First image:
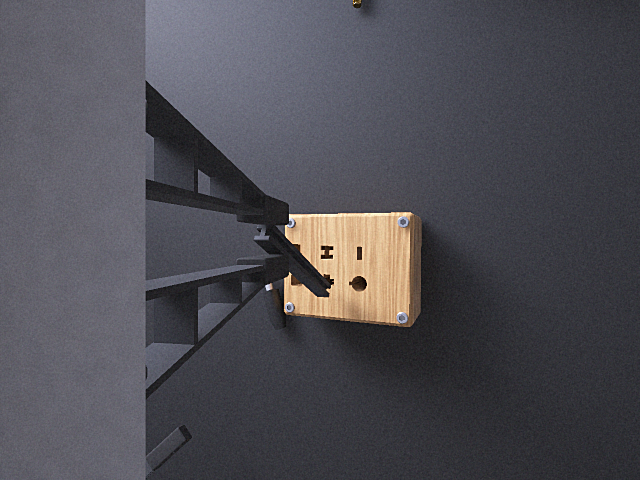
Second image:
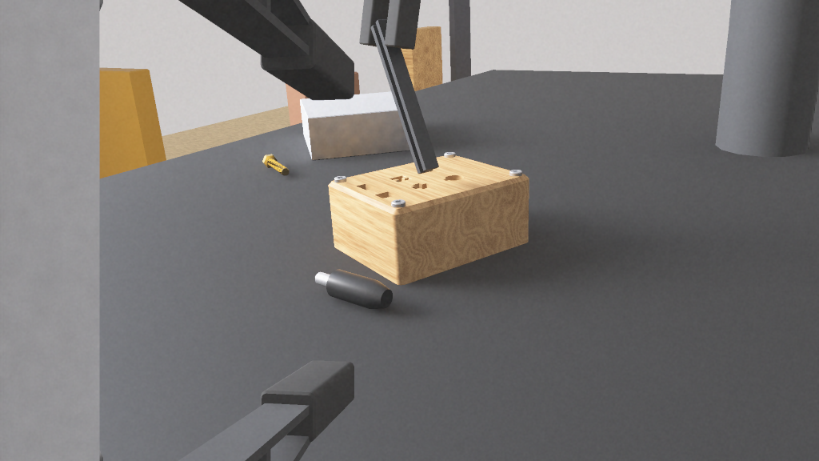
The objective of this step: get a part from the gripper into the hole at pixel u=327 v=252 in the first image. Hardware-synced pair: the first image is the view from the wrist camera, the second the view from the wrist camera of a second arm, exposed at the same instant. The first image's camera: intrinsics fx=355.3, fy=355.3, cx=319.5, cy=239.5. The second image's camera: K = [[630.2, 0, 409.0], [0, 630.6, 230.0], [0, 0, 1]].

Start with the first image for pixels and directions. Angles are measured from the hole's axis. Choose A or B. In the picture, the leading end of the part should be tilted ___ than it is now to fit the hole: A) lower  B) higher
B
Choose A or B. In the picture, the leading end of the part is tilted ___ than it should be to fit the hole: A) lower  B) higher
A
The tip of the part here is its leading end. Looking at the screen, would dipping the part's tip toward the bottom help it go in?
No
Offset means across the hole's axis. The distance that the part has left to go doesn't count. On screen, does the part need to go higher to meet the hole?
Yes
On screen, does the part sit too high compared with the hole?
No
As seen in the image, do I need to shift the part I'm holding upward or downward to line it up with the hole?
upward
